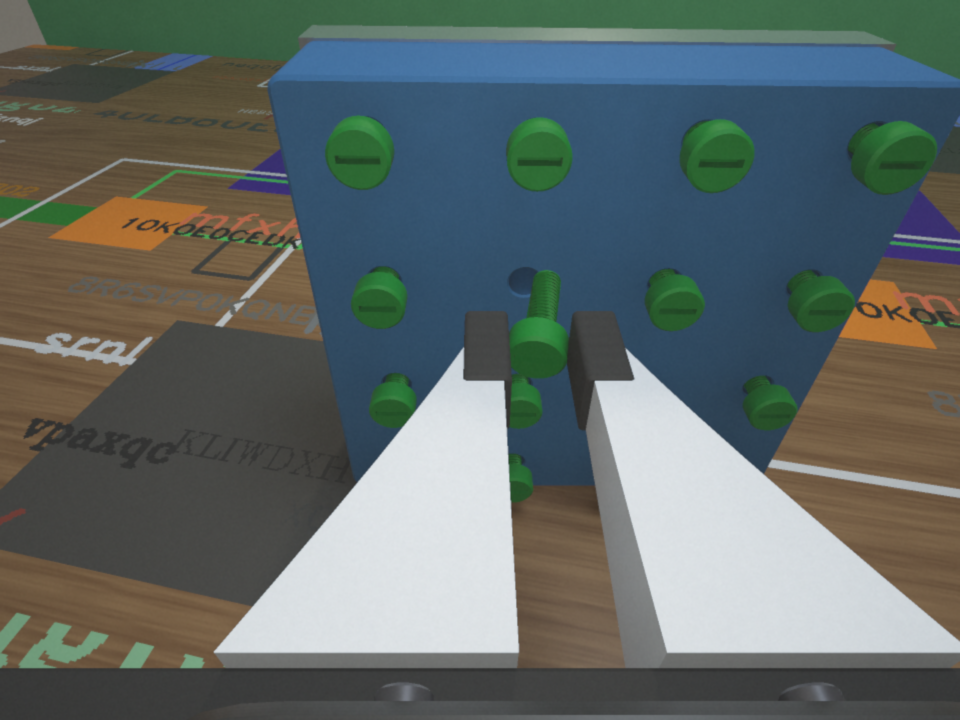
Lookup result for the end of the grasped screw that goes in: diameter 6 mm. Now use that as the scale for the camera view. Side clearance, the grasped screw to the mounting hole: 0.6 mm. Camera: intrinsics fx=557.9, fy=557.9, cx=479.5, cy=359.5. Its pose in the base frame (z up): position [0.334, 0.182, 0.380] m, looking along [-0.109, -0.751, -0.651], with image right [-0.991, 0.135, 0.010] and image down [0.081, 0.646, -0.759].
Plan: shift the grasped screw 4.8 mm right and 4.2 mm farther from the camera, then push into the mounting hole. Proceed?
Not yet. That move goes the wrong way. Swing the grasped screw's back end 11.1° right and 5.7° closer to the camera, pivoting on its tip. Move the grasped screw 4.8 mm left and 4.2 mm farther from the camera. Then guide it straight in.
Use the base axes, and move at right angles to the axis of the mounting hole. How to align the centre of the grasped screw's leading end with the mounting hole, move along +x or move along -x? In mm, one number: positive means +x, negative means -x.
3.9
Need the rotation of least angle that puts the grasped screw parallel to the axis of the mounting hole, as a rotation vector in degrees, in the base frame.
[8, -1, 10]
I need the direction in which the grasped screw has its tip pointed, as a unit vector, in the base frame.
[-0.30, -0.94, 0.13]
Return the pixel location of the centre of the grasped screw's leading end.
[547, 280]
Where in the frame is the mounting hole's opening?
[524, 282]
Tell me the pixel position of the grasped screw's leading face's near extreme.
[545, 269]
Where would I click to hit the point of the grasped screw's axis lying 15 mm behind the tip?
[539, 330]
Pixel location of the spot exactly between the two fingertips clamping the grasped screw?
[537, 337]
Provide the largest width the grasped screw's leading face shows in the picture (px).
27
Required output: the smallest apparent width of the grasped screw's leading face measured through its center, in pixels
21
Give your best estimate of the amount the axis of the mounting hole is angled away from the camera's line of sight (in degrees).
33.0
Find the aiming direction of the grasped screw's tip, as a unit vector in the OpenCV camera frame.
[0.17, -0.73, 0.66]
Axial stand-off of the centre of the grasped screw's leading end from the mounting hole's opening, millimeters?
6.9 mm
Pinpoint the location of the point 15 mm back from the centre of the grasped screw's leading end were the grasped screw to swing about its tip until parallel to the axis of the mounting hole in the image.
[554, 323]
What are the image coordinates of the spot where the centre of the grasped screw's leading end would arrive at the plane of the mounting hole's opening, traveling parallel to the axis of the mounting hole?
[544, 263]
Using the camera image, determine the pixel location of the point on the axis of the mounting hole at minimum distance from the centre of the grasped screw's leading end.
[526, 300]
